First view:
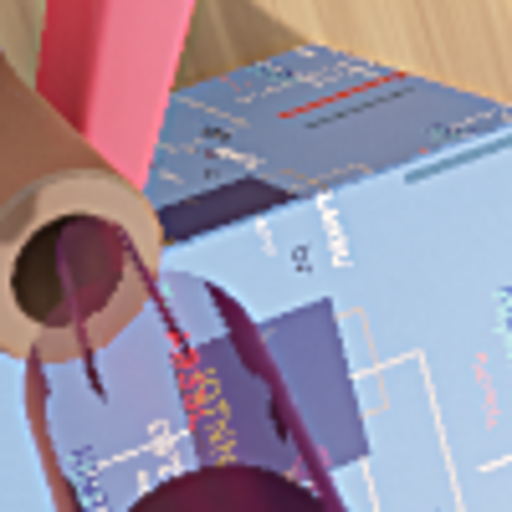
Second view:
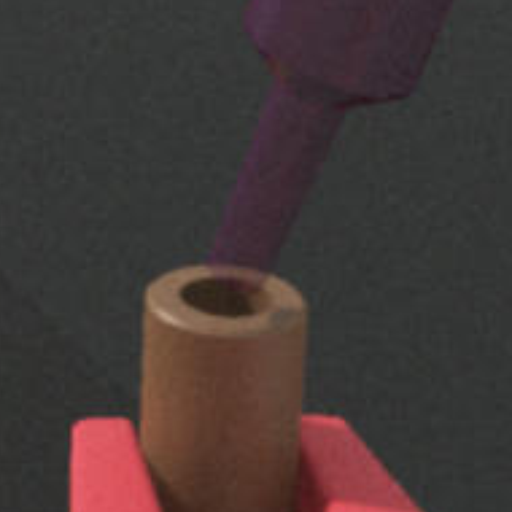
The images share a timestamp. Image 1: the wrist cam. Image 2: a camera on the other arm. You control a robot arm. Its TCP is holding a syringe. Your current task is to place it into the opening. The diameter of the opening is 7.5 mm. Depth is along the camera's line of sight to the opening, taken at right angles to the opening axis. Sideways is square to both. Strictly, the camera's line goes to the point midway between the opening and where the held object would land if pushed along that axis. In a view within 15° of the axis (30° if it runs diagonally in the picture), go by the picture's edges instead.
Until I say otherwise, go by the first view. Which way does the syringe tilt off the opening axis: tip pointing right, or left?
right
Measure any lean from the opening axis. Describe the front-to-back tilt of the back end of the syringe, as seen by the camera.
Leaning toward the camera
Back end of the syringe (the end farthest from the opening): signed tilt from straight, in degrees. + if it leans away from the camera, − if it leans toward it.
-16°
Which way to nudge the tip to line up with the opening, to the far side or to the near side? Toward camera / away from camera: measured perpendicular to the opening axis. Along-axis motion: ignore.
far side
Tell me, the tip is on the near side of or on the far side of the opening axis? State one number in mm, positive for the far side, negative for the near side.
-1.8
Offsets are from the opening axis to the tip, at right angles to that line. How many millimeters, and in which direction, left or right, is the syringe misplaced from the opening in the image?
1.9 mm, right
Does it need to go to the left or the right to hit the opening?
left
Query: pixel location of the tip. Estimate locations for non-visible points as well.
[94, 252]
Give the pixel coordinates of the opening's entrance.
[68, 270]
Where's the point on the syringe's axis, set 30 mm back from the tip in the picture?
[179, 466]
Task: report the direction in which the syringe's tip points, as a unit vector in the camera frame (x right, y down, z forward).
[-0.03, -0.21, 0.98]
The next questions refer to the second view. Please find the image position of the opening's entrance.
[226, 296]
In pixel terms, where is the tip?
[234, 276]
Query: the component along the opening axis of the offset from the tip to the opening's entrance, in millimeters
2.9 mm
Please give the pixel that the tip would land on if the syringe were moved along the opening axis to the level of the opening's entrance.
[232, 311]
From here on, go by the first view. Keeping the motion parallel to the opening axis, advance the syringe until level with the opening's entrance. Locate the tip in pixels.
[72, 230]
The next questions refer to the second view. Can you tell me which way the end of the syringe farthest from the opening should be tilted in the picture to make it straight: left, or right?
Left
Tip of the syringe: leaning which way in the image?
Left
